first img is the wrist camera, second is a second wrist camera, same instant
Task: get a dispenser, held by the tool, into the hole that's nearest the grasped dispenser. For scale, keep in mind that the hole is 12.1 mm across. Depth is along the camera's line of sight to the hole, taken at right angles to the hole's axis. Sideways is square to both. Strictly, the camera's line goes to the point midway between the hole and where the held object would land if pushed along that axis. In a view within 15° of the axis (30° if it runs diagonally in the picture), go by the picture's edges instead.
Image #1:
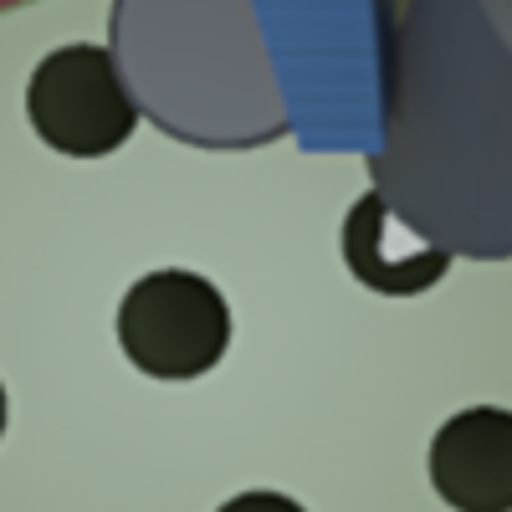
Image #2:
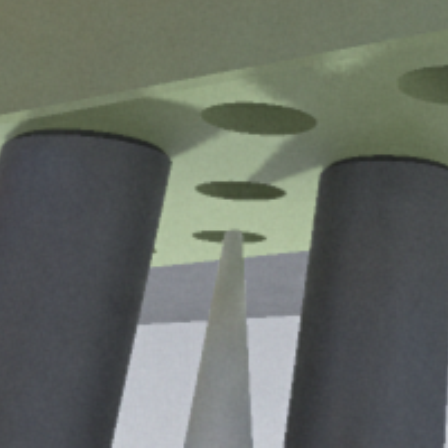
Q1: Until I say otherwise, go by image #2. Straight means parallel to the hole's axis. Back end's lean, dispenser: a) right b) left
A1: a
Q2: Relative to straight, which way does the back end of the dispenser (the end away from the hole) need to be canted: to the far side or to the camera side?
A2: Far side
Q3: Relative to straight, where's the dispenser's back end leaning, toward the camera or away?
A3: It's leaning toward the camera.
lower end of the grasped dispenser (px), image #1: (392, 249)
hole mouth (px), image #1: (398, 240)
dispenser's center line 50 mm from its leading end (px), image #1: (487, 135)
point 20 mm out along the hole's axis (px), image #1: (376, 279)
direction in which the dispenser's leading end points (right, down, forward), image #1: [-0.23, 0.28, 0.93]
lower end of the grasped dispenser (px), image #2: (233, 234)
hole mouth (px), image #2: (241, 191)
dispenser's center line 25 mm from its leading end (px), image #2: (219, 423)
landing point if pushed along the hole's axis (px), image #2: (240, 191)
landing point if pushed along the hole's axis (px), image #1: (398, 238)
